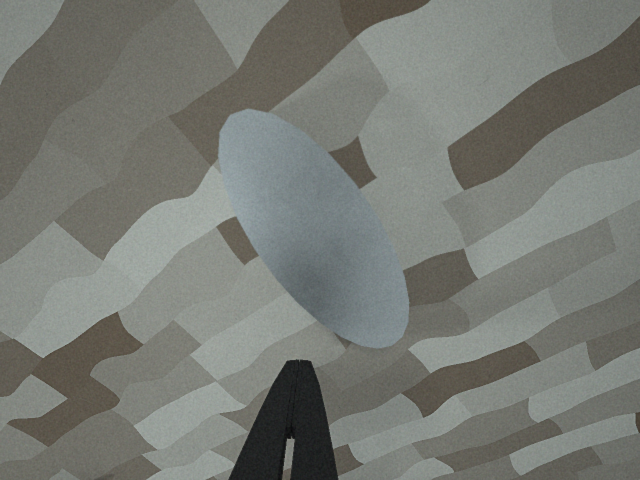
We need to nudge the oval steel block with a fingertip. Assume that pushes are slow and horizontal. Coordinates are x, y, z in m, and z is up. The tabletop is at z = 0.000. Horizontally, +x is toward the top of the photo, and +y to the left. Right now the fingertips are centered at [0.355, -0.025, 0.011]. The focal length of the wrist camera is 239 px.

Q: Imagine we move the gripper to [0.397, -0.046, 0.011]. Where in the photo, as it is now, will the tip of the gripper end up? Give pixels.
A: [349, 282]

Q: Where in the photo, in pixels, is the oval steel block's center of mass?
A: [324, 240]

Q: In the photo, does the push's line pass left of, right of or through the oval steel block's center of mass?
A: Right of it

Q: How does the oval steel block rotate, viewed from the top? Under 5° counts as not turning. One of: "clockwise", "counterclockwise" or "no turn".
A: counterclockwise

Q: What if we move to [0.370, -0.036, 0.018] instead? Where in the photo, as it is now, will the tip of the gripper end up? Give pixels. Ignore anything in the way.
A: [322, 348]

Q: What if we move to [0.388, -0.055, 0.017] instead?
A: [373, 311]

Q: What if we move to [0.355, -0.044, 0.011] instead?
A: [341, 365]
